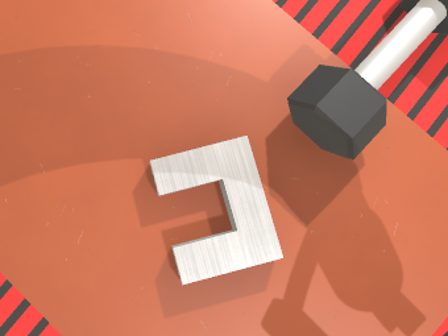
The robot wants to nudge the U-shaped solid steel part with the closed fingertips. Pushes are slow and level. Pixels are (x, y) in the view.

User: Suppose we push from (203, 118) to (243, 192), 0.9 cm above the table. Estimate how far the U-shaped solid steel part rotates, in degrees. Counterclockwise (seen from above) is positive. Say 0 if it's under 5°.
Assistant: -21
